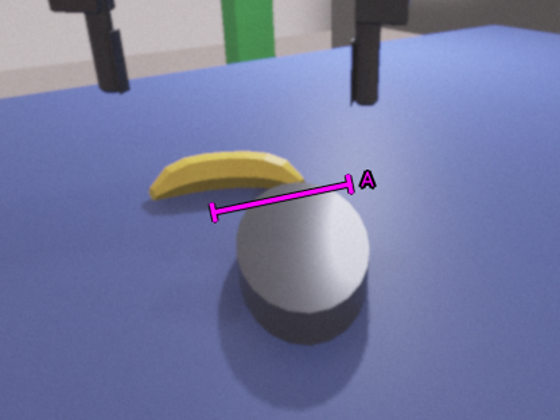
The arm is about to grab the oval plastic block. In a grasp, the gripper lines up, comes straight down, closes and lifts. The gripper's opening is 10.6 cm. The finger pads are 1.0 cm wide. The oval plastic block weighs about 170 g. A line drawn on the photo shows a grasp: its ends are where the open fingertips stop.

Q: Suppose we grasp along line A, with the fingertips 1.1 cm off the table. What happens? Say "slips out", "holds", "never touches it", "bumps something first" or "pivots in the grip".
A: slips out
